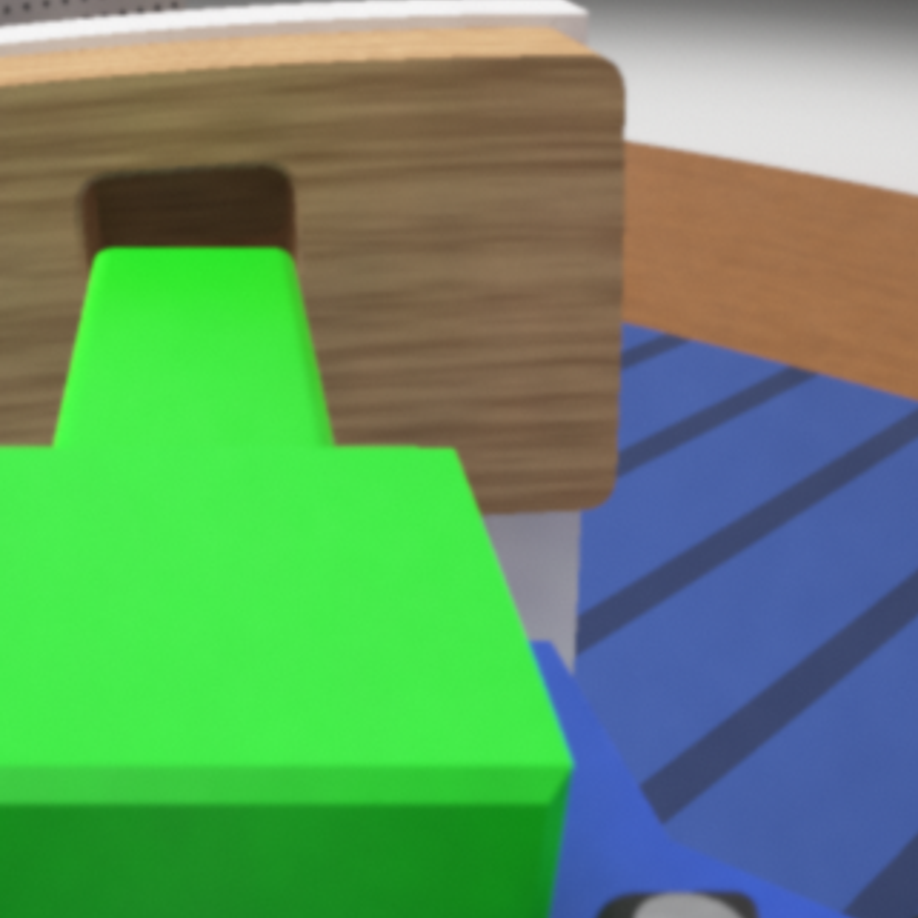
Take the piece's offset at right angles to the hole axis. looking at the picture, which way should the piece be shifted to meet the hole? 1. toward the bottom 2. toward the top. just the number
2
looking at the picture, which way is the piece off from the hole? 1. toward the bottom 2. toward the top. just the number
1
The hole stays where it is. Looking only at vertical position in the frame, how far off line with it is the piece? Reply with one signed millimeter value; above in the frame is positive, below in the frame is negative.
-4 mm
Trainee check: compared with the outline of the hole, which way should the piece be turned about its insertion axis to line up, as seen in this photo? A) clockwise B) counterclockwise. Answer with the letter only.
B
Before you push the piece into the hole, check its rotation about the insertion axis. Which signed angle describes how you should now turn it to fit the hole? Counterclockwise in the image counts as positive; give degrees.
+4°
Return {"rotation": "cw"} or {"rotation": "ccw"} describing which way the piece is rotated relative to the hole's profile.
{"rotation": "cw"}
